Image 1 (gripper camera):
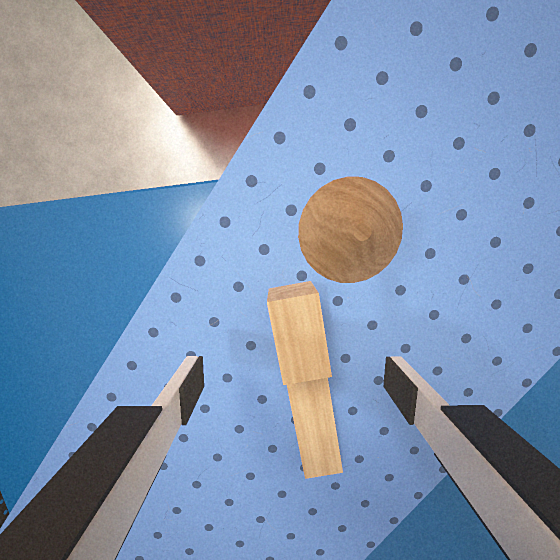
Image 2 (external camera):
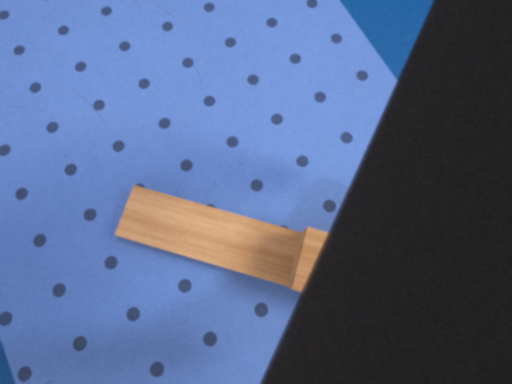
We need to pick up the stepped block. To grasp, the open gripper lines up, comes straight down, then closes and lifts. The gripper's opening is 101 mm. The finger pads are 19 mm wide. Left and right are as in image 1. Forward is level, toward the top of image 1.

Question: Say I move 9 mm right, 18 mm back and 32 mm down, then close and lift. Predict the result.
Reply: It's held firmly, and lifts cleanly.

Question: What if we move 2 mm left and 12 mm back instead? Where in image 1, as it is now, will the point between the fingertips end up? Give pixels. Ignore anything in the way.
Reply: (290, 391)

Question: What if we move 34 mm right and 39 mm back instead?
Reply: (351, 431)

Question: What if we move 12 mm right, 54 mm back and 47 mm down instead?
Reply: (305, 402)
